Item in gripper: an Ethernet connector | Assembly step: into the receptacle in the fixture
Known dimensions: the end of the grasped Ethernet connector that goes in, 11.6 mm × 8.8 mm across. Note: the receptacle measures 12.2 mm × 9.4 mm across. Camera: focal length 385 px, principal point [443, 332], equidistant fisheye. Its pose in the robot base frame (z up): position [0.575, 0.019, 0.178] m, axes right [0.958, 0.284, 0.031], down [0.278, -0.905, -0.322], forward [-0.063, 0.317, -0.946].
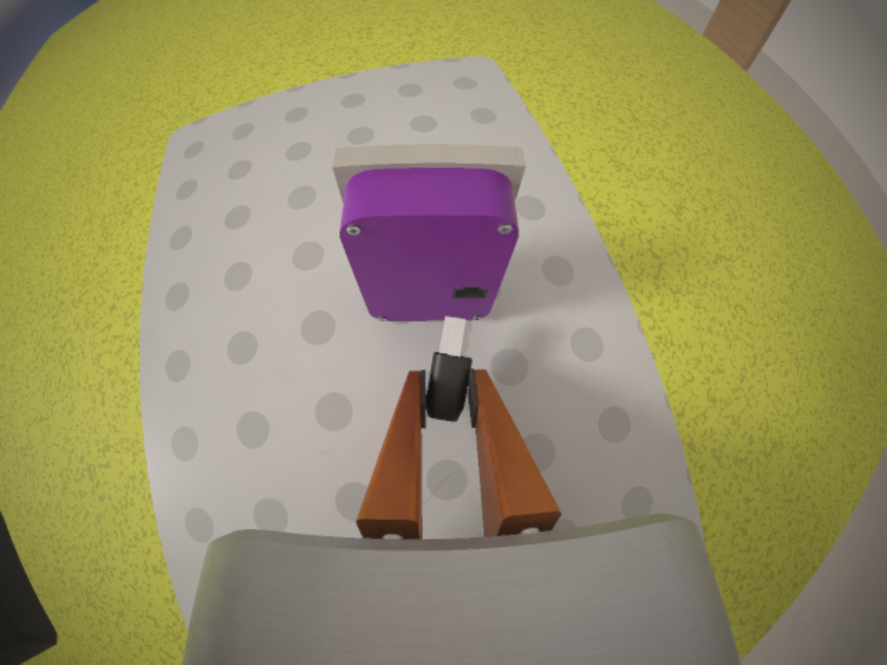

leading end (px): [459, 318]
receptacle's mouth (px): [470, 293]
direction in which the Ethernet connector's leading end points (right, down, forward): [0.16, -0.99, 0.01]
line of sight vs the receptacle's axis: 66°
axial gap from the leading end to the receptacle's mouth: 9.9 mm
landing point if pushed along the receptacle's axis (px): [458, 296]
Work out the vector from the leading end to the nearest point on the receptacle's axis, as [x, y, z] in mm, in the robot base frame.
[4.5, 1.5, 2.9]
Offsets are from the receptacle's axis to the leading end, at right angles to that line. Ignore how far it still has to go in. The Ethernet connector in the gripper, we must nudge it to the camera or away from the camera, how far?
To the camera, 2.4 mm.
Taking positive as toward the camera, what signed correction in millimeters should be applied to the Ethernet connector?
+2.4 mm
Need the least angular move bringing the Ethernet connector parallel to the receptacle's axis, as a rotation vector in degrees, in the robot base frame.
[-17, -6, 10]
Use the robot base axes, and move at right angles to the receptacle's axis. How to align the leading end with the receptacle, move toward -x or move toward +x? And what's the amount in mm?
+x, 4.5 mm
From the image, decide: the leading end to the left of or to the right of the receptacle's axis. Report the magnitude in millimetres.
left, 5.0 mm
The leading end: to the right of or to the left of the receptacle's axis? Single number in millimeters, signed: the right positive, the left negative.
-5.0
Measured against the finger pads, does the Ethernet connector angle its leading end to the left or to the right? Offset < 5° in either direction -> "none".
right
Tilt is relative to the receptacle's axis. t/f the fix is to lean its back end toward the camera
true
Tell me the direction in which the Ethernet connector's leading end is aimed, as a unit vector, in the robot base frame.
[-0.12, 0.94, 0.31]
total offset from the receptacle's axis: 5.6 mm
